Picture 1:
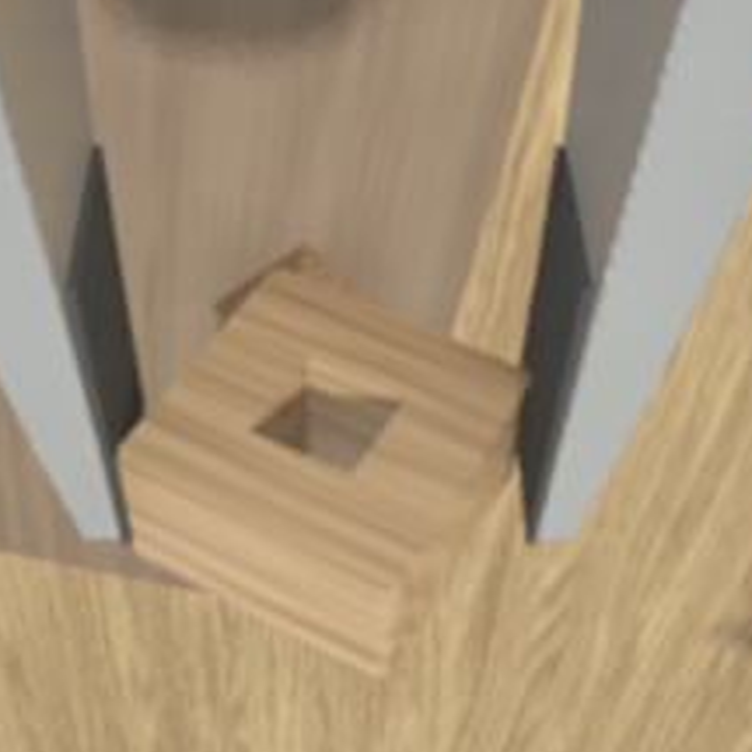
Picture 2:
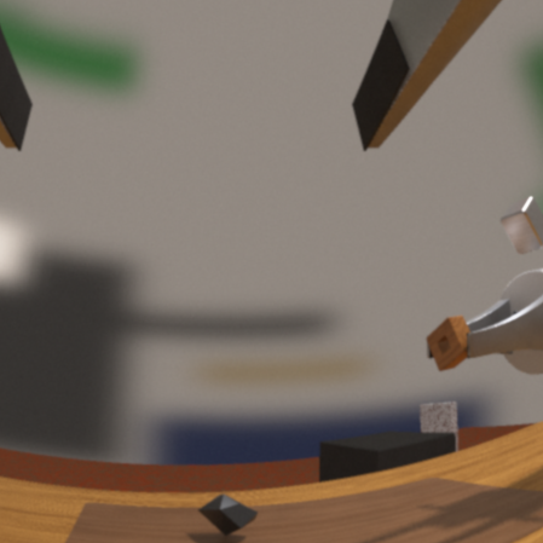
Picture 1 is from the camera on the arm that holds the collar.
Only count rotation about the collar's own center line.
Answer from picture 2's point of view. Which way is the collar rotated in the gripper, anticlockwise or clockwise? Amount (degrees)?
anticlockwise, 30°
